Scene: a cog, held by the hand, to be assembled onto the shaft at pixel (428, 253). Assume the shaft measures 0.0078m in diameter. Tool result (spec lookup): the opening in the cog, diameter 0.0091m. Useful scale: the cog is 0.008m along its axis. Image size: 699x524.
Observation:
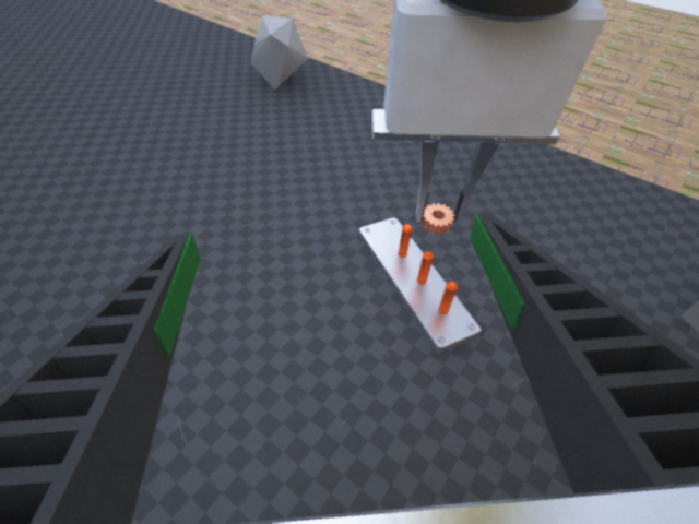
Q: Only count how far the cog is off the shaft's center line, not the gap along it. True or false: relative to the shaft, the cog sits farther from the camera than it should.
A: True
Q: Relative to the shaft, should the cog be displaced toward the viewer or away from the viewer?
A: Toward the viewer
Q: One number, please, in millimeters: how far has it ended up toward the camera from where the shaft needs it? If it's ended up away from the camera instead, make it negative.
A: -13.4 mm
